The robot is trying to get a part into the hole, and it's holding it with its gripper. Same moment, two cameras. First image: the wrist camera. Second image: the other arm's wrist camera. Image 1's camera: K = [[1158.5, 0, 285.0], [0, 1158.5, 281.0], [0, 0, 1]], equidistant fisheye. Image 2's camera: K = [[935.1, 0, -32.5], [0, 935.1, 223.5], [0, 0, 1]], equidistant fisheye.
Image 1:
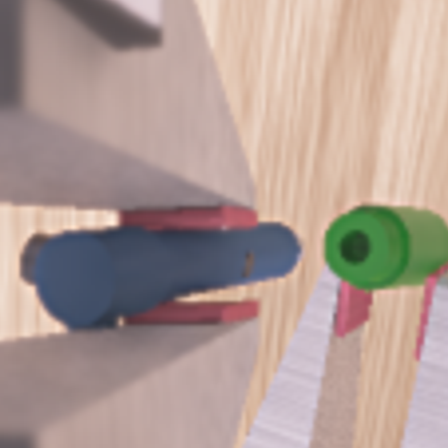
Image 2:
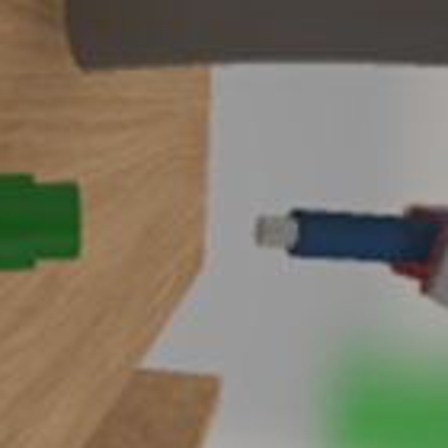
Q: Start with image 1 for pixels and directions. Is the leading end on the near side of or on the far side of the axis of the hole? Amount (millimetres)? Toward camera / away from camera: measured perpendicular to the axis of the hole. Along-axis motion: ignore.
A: 2.3 mm to the near side

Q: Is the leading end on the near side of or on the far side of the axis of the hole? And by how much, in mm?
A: 2.3 mm to the near side

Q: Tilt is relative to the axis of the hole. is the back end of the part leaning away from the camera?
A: no

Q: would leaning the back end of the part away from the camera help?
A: yes

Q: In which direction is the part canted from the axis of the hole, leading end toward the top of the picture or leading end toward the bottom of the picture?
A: Up

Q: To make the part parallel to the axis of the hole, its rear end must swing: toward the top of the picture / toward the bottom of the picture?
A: Up
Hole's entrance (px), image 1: (355,247)
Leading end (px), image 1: (289,247)
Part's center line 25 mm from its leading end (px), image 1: (212,258)
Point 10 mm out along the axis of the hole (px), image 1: (330,247)
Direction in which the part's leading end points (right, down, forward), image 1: [0.38, -0.08, 0.92]
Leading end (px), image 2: (259,230)
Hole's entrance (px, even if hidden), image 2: (76,220)
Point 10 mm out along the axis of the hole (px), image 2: (141,219)
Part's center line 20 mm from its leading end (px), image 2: (374,238)
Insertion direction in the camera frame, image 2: [-1.00, 0.02, -0.01]
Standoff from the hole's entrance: 29.2 mm
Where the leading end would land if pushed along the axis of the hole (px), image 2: (76,235)
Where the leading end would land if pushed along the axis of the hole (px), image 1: (367,247)
